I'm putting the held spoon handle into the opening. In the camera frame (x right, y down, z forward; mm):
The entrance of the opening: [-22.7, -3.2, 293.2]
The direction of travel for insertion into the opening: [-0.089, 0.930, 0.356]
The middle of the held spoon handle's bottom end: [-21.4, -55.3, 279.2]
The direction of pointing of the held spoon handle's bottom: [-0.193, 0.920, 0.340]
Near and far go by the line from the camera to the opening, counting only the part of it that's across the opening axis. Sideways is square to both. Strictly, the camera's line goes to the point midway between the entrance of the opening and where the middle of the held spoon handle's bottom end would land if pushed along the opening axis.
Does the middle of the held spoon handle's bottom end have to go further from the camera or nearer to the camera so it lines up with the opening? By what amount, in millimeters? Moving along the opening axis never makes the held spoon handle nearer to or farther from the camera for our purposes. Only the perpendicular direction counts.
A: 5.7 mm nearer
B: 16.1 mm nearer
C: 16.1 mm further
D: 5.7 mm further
A
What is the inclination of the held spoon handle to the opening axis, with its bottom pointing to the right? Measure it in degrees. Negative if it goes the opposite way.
-6
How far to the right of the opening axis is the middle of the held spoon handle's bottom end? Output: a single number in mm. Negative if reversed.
-3.1
